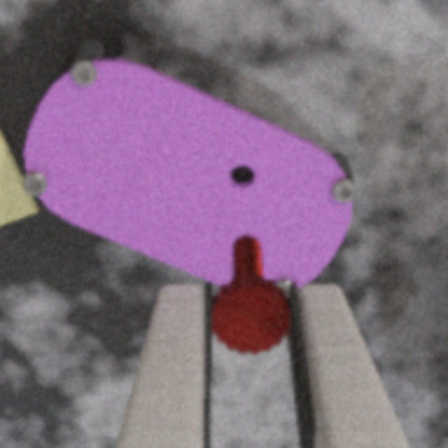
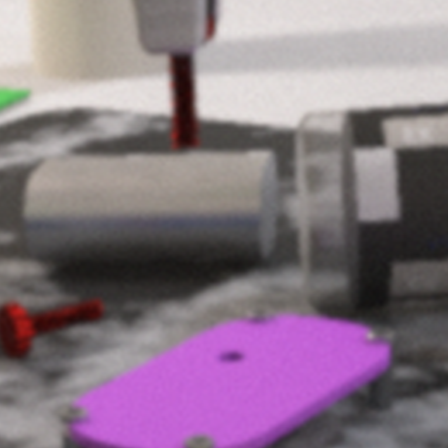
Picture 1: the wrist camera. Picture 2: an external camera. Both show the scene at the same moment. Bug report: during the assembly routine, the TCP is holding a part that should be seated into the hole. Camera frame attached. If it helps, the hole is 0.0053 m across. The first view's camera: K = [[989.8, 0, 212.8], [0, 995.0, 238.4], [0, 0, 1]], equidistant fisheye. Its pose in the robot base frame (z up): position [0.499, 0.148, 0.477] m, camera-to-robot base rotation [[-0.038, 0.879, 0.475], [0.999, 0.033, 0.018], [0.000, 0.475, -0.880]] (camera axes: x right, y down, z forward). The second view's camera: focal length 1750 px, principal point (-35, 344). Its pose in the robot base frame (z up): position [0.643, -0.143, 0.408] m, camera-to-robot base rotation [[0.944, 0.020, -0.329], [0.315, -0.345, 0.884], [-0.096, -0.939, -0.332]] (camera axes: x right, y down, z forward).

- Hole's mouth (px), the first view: (242, 176)
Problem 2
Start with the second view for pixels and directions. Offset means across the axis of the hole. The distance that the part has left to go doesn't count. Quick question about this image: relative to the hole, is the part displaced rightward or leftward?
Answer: It's displaced leftward.
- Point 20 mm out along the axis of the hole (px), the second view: (225, 253)
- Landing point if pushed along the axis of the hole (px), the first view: (240, 149)
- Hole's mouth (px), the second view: (230, 356)
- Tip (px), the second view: (186, 145)
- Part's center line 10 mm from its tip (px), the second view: (183, 89)
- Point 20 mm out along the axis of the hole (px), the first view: (245, 222)
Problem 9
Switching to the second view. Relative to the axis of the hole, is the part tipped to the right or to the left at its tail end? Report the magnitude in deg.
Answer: 0°
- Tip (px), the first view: (246, 247)
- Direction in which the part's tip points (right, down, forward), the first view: [0.00, -0.48, 0.88]
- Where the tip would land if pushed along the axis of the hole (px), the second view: (197, 357)
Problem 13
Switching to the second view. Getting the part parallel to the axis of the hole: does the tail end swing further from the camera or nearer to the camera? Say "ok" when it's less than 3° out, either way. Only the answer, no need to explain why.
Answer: ok
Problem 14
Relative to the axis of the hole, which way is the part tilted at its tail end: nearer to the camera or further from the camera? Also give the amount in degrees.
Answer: 0°
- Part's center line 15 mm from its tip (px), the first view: (249, 295)
